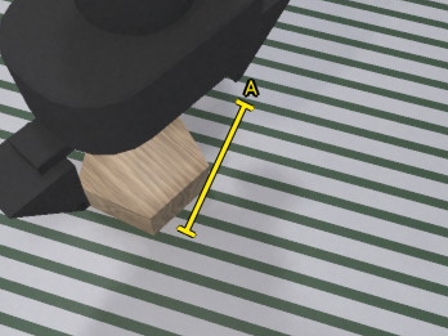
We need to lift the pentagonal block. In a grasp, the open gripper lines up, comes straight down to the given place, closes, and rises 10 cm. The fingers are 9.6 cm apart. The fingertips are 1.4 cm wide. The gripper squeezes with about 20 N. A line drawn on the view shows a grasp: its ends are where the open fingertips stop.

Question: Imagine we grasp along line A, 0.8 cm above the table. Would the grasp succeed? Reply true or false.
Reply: false
